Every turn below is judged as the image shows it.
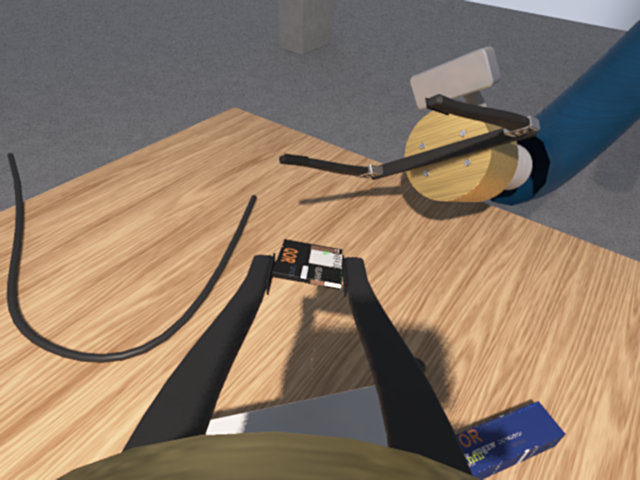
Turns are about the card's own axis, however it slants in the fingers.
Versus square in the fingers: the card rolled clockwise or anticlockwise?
Clockwise
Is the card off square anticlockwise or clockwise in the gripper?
Clockwise
